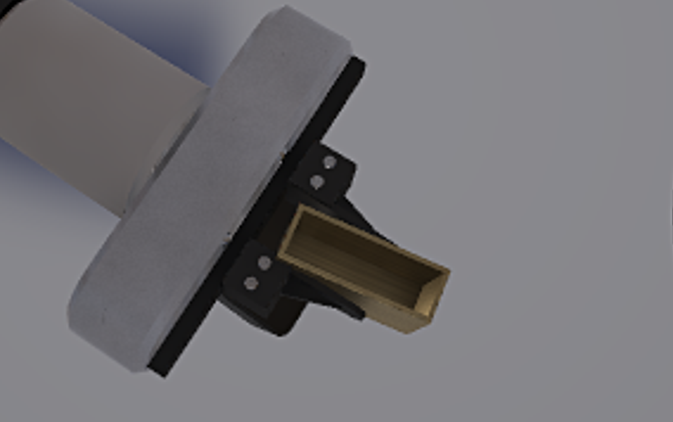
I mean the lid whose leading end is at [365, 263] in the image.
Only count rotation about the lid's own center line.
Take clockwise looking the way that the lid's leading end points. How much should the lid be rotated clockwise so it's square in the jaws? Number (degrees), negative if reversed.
-9
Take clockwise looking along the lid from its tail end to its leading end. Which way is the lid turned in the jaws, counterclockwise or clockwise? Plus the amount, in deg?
clockwise, 9 degrees
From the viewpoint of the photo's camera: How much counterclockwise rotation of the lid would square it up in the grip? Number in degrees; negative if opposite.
-9
